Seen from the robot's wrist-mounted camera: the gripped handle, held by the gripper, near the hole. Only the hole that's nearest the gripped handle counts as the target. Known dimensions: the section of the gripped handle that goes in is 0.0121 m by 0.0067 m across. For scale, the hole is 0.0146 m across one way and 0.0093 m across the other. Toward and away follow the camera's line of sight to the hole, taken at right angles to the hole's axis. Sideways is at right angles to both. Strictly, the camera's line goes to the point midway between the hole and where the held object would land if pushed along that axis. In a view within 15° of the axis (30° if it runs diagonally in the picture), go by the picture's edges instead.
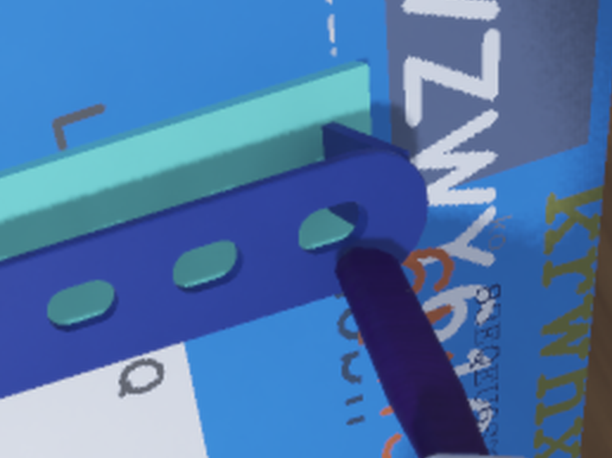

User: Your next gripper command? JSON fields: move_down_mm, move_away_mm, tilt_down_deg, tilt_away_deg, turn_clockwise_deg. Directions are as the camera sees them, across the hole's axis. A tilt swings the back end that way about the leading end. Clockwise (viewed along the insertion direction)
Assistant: {"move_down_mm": -1.5, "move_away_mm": -6.9, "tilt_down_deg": -18, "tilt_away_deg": 2, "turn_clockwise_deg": -14}
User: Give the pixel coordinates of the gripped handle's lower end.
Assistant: x=361, y=256
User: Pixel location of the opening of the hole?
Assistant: x=333, y=228
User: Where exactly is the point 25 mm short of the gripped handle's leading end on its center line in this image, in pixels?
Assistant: x=397, y=334
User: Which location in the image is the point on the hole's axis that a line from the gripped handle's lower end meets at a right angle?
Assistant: x=341, y=233
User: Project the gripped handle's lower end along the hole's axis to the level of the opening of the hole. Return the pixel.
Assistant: x=352, y=250
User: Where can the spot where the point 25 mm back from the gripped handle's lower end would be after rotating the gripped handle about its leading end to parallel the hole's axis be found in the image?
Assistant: x=433, y=303
